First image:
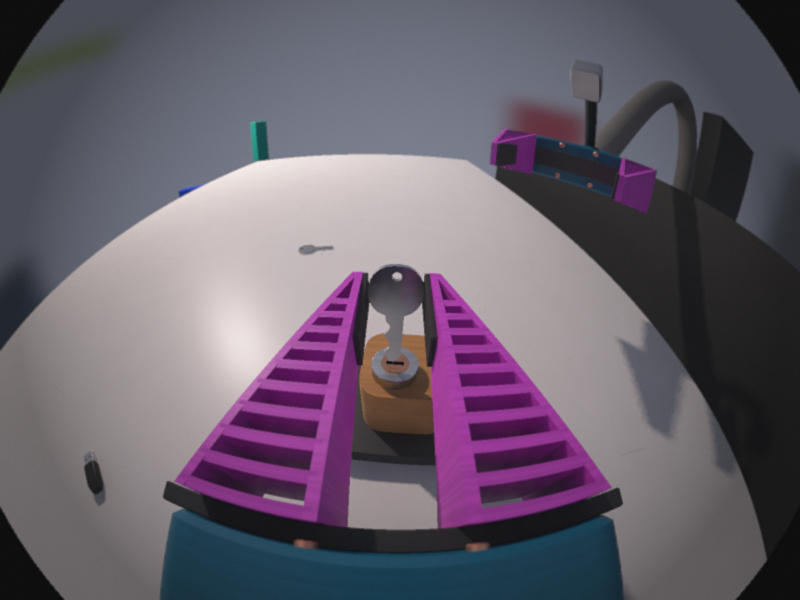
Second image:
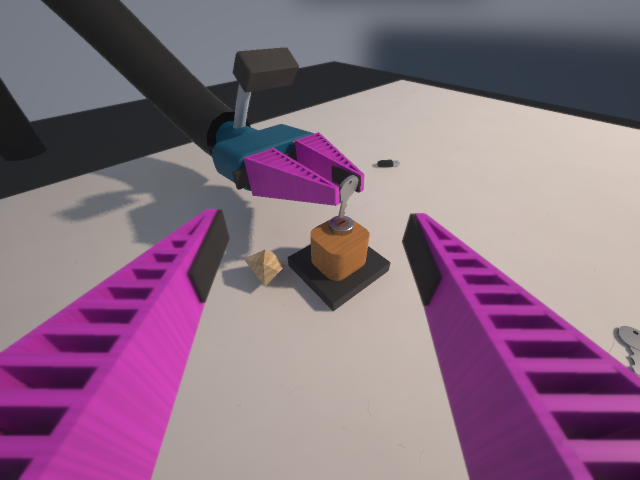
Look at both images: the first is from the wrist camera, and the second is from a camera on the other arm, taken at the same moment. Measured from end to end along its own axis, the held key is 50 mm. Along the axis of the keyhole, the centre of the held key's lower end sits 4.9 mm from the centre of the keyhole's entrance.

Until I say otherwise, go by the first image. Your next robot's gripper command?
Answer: Swing the held key's top 10° closer to the camera, pivoting on its tip. Roll it 4° clockwise, as seen from its top. Shift the held key 0.002 m right and 0.002 m farther from the camera. Then guide it straight in.
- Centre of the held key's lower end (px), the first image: (391, 360)
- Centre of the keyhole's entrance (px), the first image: (395, 363)
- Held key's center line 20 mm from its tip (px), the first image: (393, 326)
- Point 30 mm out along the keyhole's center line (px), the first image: (397, 318)
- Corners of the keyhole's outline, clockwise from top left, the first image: (386, 360), (404, 361), (404, 365), (385, 364)
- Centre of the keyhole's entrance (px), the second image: (341, 222)
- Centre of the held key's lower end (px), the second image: (341, 217)
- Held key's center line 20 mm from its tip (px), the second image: (344, 202)
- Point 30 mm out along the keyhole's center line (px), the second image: (343, 197)
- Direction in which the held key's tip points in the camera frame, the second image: [-0.08, 0.63, 0.77]
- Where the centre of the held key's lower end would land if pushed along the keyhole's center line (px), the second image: (341, 220)
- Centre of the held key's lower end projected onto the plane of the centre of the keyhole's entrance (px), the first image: (391, 366)

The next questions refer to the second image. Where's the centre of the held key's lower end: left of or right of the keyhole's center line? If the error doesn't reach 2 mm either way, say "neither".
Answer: neither
